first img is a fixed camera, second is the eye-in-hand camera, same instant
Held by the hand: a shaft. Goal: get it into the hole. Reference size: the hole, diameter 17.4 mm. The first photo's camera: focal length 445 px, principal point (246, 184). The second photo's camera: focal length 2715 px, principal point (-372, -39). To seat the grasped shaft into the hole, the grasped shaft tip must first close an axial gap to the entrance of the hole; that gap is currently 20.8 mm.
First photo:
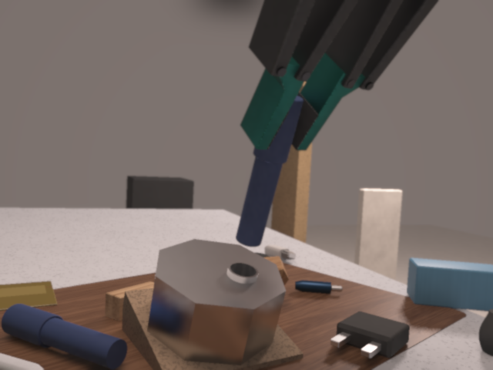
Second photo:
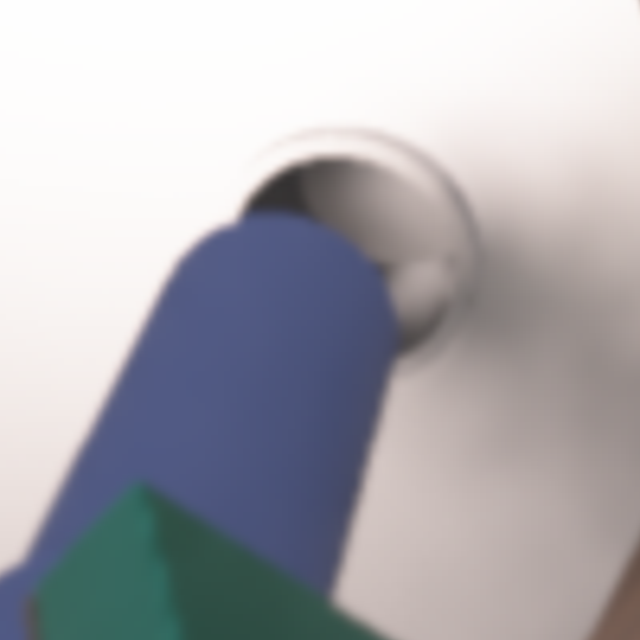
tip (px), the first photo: (248, 239)
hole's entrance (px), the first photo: (243, 269)
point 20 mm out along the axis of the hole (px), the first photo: (249, 241)
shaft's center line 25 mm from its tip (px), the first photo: (257, 205)
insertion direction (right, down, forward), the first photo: [-0.20, 0.93, 0.30]
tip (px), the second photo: (276, 327)
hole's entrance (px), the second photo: (339, 263)
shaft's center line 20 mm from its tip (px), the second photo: (233, 441)
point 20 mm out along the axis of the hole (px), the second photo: (293, 336)
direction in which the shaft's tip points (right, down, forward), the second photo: [0.35, -0.24, 0.90]
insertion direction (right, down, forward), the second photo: [0.40, -0.16, 0.90]
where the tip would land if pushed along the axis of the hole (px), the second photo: (326, 251)
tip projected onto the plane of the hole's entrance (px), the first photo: (242, 268)

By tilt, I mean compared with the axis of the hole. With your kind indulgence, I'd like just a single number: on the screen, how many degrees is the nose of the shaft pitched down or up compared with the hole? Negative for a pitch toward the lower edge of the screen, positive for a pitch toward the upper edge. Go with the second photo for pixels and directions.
+4°

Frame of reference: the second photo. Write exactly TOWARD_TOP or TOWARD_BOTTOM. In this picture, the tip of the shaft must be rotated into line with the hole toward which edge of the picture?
TOWARD_BOTTOM

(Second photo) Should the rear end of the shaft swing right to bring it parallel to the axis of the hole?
no

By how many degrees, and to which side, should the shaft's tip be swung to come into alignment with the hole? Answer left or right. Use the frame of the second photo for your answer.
3 degrees, right

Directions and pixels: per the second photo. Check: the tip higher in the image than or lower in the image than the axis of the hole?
higher

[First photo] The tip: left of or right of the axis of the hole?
left
